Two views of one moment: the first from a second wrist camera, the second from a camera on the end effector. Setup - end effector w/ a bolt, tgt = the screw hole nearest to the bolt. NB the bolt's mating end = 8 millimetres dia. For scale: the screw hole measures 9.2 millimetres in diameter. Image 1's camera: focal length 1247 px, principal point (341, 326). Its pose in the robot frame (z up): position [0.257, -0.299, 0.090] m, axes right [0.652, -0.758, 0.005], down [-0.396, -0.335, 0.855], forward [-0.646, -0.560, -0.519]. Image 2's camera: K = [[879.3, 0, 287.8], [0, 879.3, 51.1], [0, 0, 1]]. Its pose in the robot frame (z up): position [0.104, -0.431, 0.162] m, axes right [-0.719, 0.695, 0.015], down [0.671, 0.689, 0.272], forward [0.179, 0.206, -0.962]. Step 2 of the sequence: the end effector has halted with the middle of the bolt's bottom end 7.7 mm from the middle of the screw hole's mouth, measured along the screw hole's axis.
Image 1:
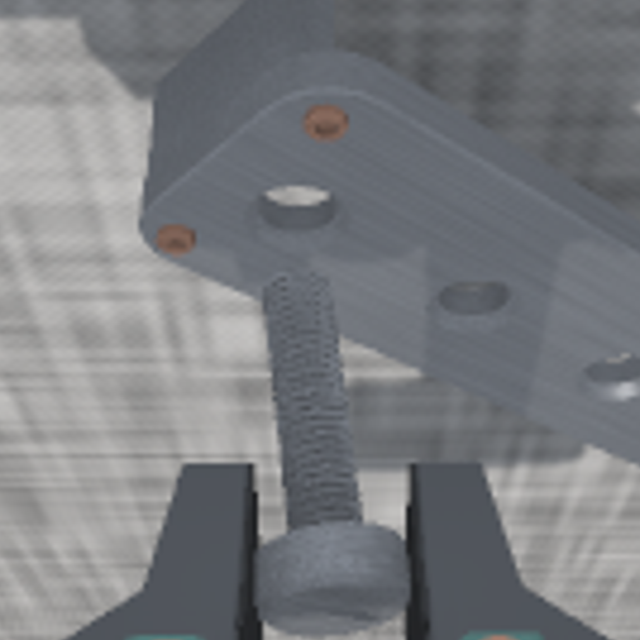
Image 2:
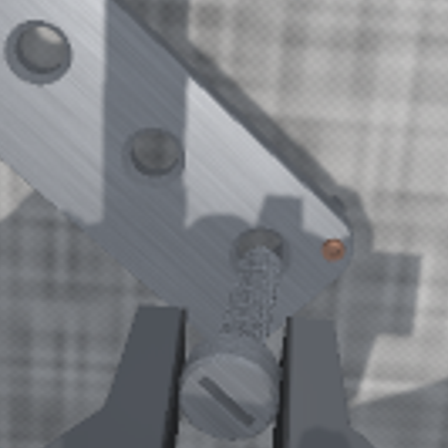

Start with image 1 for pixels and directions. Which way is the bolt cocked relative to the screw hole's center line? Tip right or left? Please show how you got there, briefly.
Tip at (296, 288)
30 mm back along its center line: (326, 532)
If it were straight, that would be at (292, 538)
The difference has a component of 34.1 px right
At about 9.97 px/mm, that's 34.1 / 9.97 = 3.4 mm
Its tail end leans asin(3.4 / 30) = 7° that way, so its tip points left
Final answer: left

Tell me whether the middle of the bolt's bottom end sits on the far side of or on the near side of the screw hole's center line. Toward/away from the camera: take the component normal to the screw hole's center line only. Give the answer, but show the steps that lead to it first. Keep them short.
Image 1: tip at (296, 288), screw hole at (297, 220)
Image 2: tip at (261, 265), screw hole at (260, 256)
Let g be the gap along the axis, d the offset away from image 1's camera, and s the offset to the right in image 1
s ≈ 0.0 mm
In image 1 it looks 7.6 mm out along the axis: 0.81 g + 0.59 d = 7.6
In image 2 it looks 1.6 mm out along the axis: 0.48 g - 0.87 d - 0.08 s = 1.6
Solving: g = 7.6 mm, d = 2.4 mm
Final answer: far side

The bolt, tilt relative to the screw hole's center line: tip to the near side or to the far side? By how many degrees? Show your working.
If it were straight, the bolt would be seen about 57° from end-on
It's seen about 55° from end-on
Its tail end leans 57 - 55 = 2° to the near side, so its tip points to the far side
Final answer: far side, 2°
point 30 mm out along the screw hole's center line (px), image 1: (293, 458)
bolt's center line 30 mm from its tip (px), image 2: (235, 365)
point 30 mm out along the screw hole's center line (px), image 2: (257, 346)
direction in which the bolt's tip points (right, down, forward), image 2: [0.10, -0.29, 0.95]
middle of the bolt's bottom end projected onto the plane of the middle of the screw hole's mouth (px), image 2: (261, 245)
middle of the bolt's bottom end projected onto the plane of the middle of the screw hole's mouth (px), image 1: (297, 232)

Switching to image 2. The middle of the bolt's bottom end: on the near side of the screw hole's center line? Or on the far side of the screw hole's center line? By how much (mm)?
near side, 2.4 mm

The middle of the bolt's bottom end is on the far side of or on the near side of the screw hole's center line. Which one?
near side

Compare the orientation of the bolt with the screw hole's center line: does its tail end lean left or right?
left
